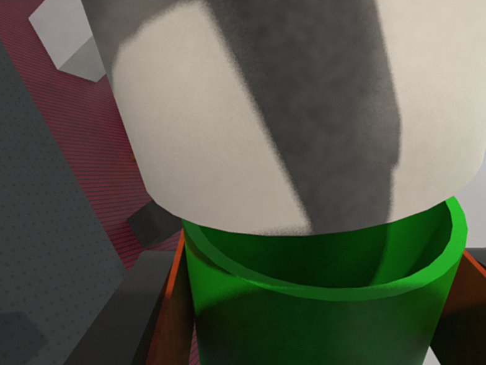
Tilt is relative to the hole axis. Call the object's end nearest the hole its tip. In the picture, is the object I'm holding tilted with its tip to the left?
No

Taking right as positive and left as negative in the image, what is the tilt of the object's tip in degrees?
7.5°

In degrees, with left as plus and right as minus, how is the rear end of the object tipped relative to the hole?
+7.5°

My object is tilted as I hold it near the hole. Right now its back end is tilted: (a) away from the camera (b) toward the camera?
a

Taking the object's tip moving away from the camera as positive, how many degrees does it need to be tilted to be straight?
2.5°

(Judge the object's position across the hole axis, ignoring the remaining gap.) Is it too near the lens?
Yes

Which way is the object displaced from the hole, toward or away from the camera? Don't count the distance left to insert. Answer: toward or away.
toward

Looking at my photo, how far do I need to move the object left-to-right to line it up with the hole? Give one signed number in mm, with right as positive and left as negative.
+2.3 mm
